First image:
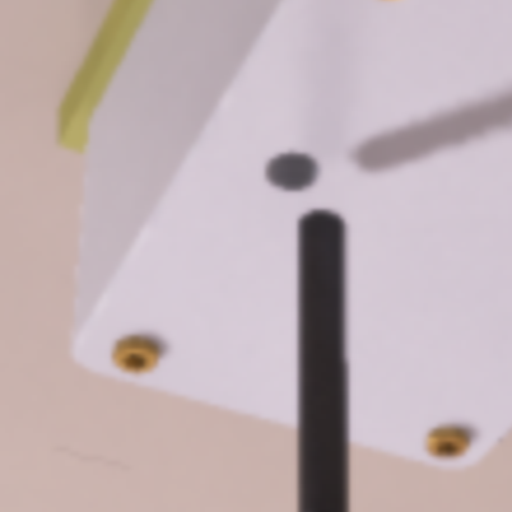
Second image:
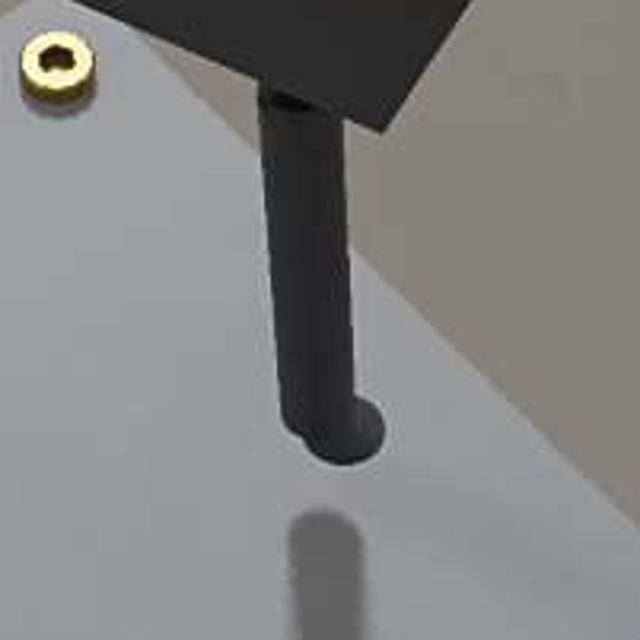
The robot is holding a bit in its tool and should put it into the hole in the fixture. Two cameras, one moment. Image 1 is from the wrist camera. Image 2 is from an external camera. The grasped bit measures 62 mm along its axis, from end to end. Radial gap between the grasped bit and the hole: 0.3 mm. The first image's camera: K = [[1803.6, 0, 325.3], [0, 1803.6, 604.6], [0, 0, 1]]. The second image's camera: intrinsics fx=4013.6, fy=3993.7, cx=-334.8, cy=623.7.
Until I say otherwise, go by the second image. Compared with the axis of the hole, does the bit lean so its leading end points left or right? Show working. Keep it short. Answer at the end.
Leading end at (318, 413)
20 mm back along its center line: (304, 188)
If it were straight, that would be at (341, 200)
The difference has a component of 37.9 px left
At about 20.68 px/mm, that's 37.9 / 20.68 = 1.8 mm
Its rear end leans asin(1.8 / 20) = 5° that way, so its leading end points right
So: right

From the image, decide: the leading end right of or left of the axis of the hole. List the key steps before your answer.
Leading end at (318, 413), hole at (343, 429)
Gap along the axis ≈ 4.7 mm
Pushed straight in, it lands at (313, 458)
Its miss has a component of 25.9 px left
Scale that way ≈ 18.65 px/mm
Offset = 25.9 / 18.65 = 1.4 mm
So: left

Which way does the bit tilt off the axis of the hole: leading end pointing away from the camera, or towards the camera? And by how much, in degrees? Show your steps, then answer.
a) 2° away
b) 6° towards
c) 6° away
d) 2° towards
Leading end at (318, 413)
20 mm back along its center line: (304, 188)
If it were straight, that would be at (341, 200)
The difference has a component of 9.6 px away from the camera
At about 16.86 px/mm, that's 9.6 / 16.86 = 0.6 mm
Its rear end leans asin(0.6 / 20) = 2° that way, so its leading end points towards the camera
So: d

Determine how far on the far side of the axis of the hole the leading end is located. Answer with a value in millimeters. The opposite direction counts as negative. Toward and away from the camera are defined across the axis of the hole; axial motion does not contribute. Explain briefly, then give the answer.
The second image: leading end at (318, 413), hole at (343, 429)
The first image: leading end at (321, 220), hole at (292, 171)
Let g be the gap along the axis, d the offset away from the second image's camera, and s the offset to the right in the second image
s ≈ -1.4 mm
In the second image it looks 0.7 mm out along the axis: 0.52 g + 0.85 d + 0.01 s = 0.7
In the first image it looks 3.9 mm out along the axis: 0.74 g + 0.22 d - 0.64 s = 3.9
Solving: g = 4.7 mm, d = -2.0 mm
So: -2.0

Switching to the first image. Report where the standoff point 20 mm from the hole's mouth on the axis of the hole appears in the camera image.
(292, 367)

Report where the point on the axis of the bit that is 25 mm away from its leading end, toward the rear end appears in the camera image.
(323, 492)

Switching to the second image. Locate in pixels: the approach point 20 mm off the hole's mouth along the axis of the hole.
(367, 222)

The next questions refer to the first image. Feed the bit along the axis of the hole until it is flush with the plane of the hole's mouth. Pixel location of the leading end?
(321, 177)

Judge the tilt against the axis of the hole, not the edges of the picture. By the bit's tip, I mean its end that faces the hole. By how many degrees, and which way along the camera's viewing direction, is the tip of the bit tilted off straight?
5° toward the camera
